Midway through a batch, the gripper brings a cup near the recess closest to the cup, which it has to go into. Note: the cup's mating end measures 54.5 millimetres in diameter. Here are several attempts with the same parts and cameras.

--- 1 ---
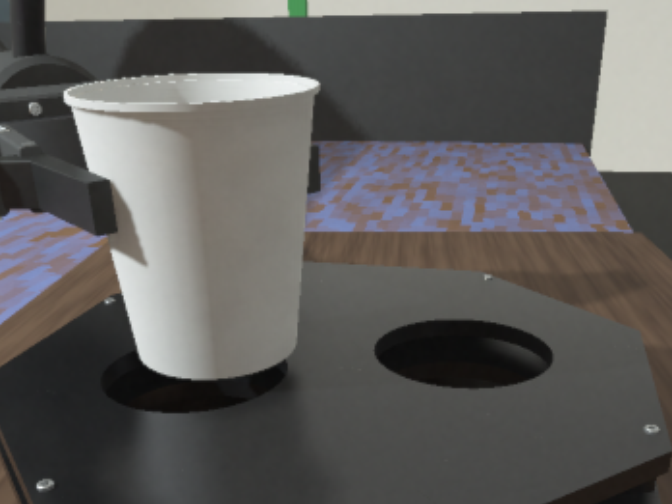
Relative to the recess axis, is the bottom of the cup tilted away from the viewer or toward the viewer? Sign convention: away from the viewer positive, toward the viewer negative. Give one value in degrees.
2.0
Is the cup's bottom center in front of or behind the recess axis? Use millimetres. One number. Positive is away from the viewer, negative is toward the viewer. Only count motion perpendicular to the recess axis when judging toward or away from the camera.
4
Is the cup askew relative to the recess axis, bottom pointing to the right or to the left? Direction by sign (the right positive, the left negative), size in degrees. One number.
0.4
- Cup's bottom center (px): (218, 344)
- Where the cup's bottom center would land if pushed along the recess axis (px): (220, 363)
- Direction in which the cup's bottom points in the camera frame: [0.02, 0.89, 0.46]

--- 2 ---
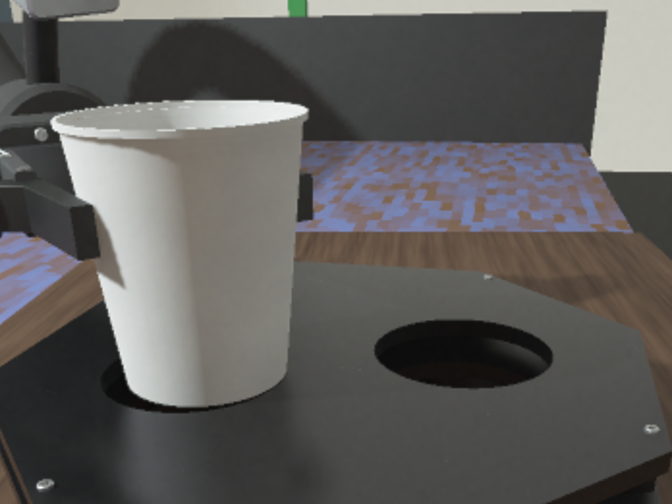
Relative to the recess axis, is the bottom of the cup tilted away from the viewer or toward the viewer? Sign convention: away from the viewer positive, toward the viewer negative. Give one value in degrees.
0.2
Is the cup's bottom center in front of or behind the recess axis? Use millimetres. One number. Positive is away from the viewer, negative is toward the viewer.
-2
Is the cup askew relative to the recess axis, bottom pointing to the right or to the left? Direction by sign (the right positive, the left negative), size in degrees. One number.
0.1
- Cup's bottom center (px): (208, 370)
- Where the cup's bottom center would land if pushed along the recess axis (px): (208, 371)
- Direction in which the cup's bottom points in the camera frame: [0.02, 0.90, 0.43]

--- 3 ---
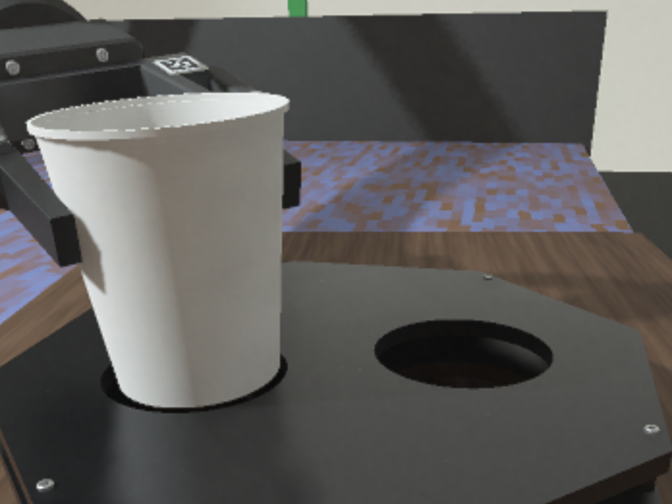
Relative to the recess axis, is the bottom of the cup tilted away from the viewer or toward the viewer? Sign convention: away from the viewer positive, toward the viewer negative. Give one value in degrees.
1.0
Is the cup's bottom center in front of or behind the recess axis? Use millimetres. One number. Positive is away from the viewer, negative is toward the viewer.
-4
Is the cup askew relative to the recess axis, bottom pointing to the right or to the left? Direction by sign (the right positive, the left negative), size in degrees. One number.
2.6
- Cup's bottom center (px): (200, 369)
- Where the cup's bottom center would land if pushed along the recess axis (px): (200, 374)
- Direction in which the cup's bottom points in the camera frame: [0.06, 0.89, 0.45]

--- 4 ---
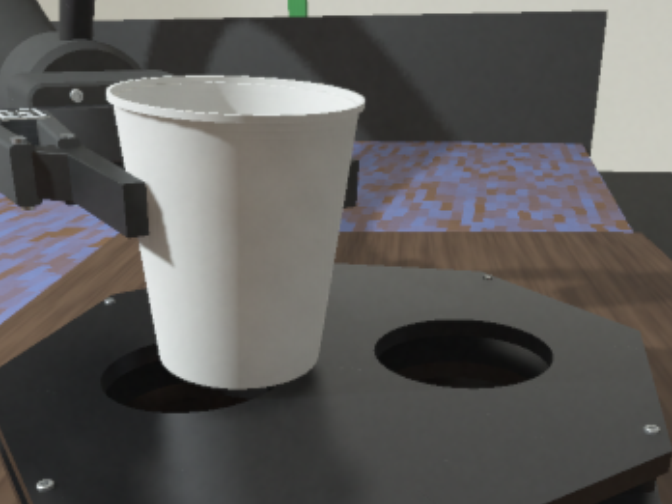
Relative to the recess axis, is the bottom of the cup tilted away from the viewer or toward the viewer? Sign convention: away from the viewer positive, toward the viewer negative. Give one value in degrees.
3.6
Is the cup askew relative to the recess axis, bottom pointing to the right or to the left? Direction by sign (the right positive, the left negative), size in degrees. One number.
-3.4
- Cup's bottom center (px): (240, 351)
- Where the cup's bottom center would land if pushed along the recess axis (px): (241, 366)
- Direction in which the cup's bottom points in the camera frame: [-0.05, 0.88, 0.47]

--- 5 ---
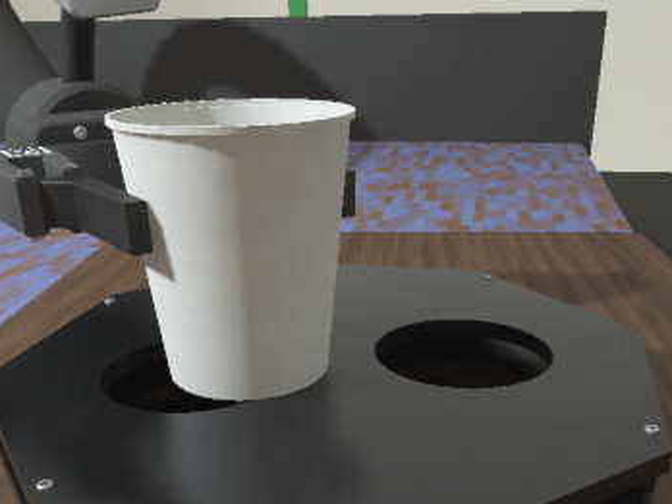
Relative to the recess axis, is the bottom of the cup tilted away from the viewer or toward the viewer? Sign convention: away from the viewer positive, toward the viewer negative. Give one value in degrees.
0.0
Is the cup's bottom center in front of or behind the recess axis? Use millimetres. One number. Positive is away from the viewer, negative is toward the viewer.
0
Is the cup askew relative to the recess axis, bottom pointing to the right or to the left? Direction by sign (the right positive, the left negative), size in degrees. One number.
0.0
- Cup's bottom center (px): (250, 365)
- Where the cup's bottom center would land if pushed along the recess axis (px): (250, 365)
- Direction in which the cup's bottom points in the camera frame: [0.02, 0.90, 0.43]

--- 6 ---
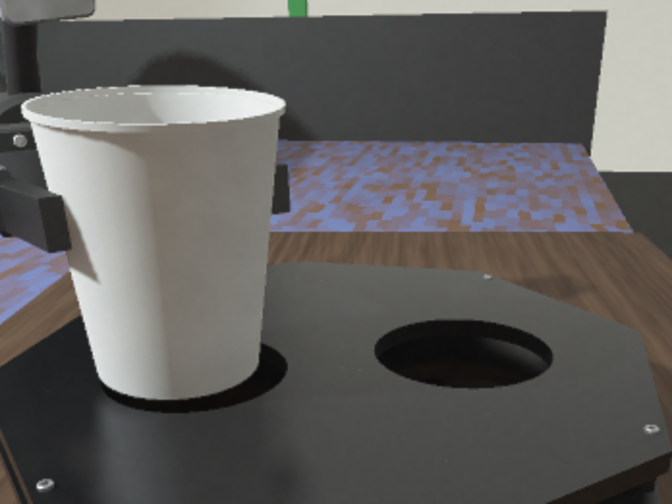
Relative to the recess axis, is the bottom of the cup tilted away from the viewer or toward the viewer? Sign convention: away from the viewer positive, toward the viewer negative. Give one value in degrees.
2.9
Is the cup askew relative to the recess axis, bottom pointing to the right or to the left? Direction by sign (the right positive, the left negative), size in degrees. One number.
-1.5
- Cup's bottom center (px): (179, 361)
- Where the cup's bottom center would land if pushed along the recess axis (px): (180, 371)
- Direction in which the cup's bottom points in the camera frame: [-0.02, 0.88, 0.47]

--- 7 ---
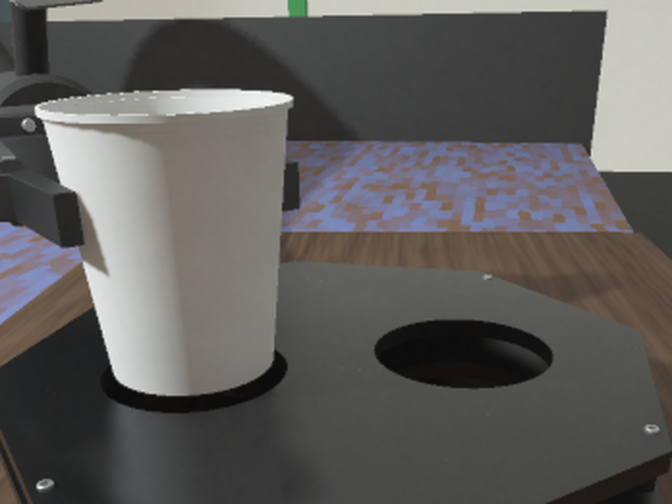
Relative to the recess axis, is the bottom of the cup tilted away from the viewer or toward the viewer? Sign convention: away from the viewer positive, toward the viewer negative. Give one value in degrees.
0.0
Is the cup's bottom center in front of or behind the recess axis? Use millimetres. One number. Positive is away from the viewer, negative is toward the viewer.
0
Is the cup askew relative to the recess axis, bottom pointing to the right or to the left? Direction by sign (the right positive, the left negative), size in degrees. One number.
0.0
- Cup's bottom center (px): (194, 360)
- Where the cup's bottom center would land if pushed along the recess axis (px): (195, 370)
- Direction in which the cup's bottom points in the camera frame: [0.02, 0.90, 0.43]

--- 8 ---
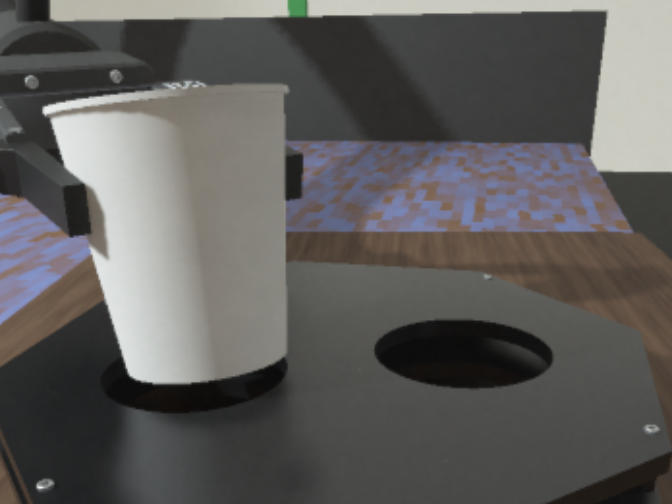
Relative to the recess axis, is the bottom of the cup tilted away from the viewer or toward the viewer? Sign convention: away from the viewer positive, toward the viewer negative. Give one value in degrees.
-8.5
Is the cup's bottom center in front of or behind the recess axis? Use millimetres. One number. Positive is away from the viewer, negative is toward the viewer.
-1
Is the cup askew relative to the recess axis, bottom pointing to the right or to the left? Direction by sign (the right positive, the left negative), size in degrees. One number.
3.0
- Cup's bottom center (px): (208, 358)
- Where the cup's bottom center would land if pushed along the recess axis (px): (209, 370)
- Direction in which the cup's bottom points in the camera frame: [0.10, 0.95, 0.30]
